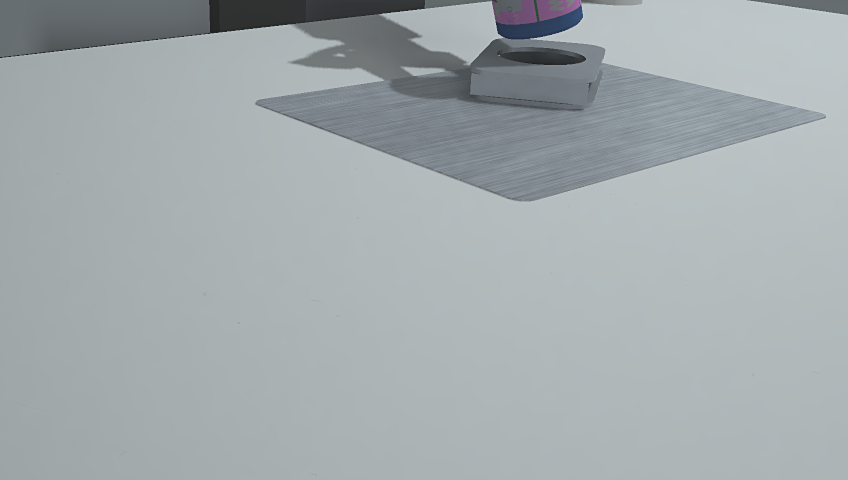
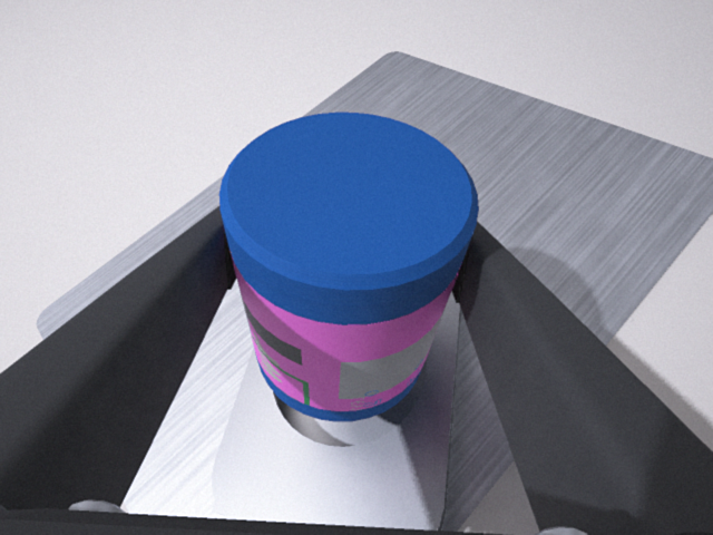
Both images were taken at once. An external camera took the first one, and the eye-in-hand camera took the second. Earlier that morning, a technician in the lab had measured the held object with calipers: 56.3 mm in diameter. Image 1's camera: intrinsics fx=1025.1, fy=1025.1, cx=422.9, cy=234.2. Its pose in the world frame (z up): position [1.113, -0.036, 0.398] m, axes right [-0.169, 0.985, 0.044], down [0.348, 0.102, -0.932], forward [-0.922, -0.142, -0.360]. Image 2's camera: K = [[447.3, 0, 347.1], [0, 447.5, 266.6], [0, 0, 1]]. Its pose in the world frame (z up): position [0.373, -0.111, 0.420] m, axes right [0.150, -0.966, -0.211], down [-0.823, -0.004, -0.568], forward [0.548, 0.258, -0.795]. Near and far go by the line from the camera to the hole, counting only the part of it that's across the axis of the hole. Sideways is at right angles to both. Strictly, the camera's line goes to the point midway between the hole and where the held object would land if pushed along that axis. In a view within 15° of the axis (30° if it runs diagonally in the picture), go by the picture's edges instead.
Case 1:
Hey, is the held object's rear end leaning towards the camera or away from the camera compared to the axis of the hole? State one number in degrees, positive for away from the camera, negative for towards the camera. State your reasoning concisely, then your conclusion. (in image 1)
If it were straight, the held object would be seen about 81° from end-on
It's seen about 76° from end-on
Its rear end leans 81 - 76 = 5° towards the camera, so its lower end points away from the camera
=> -5
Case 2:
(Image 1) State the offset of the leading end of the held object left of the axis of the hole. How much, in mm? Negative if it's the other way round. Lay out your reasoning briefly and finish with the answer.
Lower end at (540, 26), hole at (541, 55)
Gap along the axis ≈ 18.9 mm
Pushed straight in, it lands at (538, 55)
Its miss has a component of 3.3 px left
Scale that way ≈ 1.52 px/mm
Offset = 3.3 / 1.52 = 2.2 mm
=> 2.2
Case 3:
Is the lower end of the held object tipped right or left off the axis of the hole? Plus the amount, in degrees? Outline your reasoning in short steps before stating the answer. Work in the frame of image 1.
Lower end at (540, 26)
10 mm back along its center line: (538, 11)
If it were straight, that would be at (541, 11)
The difference has a component of 3.8 px left
At about 1.55 px/mm, that's 3.8 / 1.55 = 2.5 mm
Its rear end leans asin(2.5 / 10) = 14° that way, so its lower end points right
=> Right, 14°
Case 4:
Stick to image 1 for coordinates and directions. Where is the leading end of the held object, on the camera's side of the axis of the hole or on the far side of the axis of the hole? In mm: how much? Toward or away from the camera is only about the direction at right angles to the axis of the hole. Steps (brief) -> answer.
Image 1: lower end at (540, 26), hole at (541, 55)
Image 2: lower end at (340, 341), hole at (346, 364)
Let g be the gap along the axis, d the offset away from image 1's camera, and s the offset to the right in image 1
s ≈ -2.1 mm
In image 1 it looks 18.5 mm out along the axis: 0.98 g + 0.19 d = 18.5
In image 2 it looks 7.5 mm out along the axis: 0.44 g - 0.76 d + 0.48 s = 7.5
Solving: g = 18.9 mm, d = -0.2 mm
=> Camera's side, 0.2 mm
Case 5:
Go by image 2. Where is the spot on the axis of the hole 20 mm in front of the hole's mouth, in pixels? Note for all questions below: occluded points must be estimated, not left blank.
(333, 340)
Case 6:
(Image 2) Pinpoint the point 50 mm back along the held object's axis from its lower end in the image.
(346, 241)
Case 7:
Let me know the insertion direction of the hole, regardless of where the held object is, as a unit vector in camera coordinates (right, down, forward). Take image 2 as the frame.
[0.21, 0.57, 0.80]
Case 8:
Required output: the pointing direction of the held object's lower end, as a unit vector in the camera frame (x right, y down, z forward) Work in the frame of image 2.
[-0.04, 0.63, 0.78]
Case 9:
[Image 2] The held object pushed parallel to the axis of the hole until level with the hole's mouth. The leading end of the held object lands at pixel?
(352, 363)
